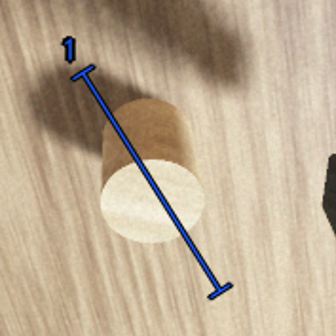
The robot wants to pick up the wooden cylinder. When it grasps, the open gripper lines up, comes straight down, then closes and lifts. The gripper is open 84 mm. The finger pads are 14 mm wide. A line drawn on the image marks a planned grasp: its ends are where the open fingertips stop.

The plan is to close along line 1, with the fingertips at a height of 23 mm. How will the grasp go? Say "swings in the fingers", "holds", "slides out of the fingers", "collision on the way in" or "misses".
holds
